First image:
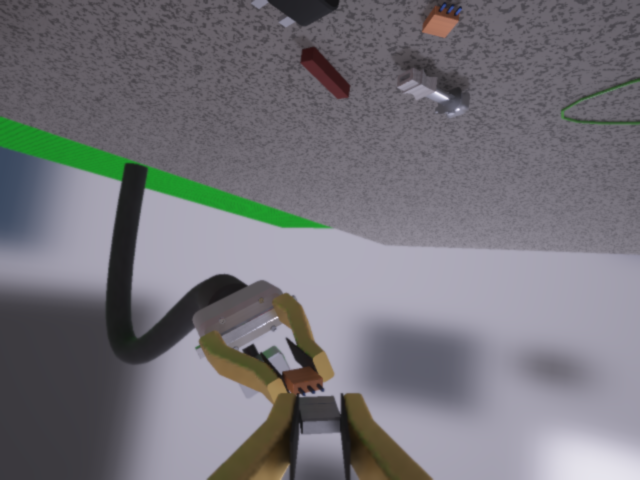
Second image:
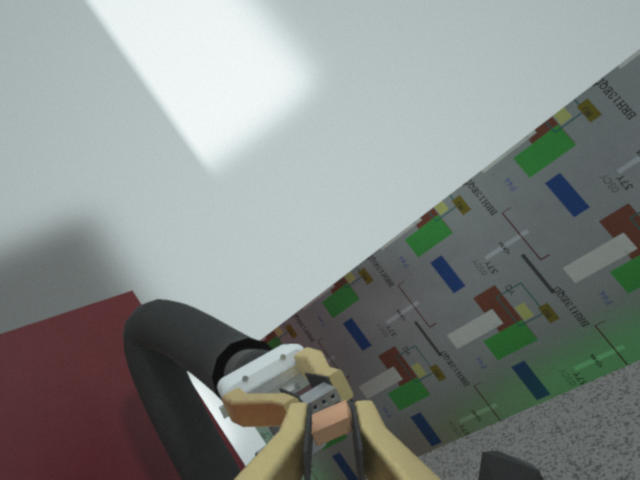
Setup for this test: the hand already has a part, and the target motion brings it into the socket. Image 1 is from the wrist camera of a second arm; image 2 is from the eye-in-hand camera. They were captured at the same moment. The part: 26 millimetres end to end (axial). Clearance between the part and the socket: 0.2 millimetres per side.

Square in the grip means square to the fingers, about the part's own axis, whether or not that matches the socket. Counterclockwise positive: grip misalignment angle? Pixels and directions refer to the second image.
+22°

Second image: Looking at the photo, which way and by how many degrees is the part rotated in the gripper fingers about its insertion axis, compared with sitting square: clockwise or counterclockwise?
counterclockwise, 22°

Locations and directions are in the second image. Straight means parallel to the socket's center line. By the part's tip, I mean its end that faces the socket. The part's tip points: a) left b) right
b

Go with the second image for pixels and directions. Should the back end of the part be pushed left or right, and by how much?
Right, 14°

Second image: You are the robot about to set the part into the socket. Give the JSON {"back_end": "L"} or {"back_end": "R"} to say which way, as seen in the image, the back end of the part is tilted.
{"back_end": "L"}

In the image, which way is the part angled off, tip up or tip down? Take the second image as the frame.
Tip up

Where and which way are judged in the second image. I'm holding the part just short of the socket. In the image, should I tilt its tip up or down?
Down

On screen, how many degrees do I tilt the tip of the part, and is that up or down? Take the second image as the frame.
11°, down
